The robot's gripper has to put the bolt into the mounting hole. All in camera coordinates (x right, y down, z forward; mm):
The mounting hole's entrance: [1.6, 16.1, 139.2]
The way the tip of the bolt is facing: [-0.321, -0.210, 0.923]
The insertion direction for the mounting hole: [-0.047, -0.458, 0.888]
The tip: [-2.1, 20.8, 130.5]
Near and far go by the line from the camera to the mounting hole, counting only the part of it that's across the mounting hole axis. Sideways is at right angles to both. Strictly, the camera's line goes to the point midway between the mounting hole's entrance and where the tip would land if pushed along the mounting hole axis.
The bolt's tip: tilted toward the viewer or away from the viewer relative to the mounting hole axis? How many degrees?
Away, 13°
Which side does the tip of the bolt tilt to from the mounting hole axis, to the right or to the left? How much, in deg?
Left, 17°
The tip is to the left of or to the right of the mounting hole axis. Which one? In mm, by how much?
Left, 4.2 mm
